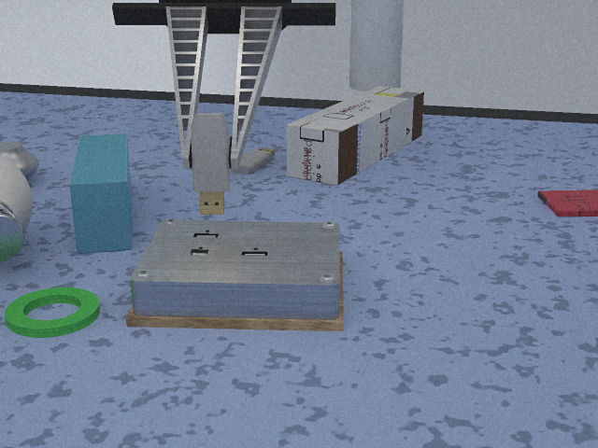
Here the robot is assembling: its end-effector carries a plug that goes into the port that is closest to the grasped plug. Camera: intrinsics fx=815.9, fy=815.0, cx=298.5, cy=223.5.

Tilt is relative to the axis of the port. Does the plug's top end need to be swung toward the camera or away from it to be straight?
The top end needs to be swung toward the camera.
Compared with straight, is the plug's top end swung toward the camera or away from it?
The top end is swung away from the camera.
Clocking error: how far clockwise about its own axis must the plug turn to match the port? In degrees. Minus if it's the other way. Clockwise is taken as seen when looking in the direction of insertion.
3
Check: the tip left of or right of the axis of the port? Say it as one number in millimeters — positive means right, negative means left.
3.6
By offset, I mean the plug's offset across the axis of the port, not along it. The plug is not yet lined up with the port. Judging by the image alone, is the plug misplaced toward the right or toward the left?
Toward the right
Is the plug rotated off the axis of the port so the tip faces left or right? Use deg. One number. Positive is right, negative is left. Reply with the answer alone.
-1
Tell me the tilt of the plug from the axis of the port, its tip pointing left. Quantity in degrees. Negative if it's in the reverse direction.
1
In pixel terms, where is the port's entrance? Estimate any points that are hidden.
(206, 235)
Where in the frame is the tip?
(212, 214)
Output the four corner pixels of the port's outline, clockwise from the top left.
(194, 233), (218, 233), (217, 237), (193, 236)
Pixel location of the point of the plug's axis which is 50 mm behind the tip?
(209, 114)
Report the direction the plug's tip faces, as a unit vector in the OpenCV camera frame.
[0.01, 0.98, 0.20]
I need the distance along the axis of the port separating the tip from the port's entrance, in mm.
9.8 mm
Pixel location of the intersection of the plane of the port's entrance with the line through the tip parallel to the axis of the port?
(212, 231)
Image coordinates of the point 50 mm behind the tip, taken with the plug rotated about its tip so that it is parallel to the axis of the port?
(208, 117)
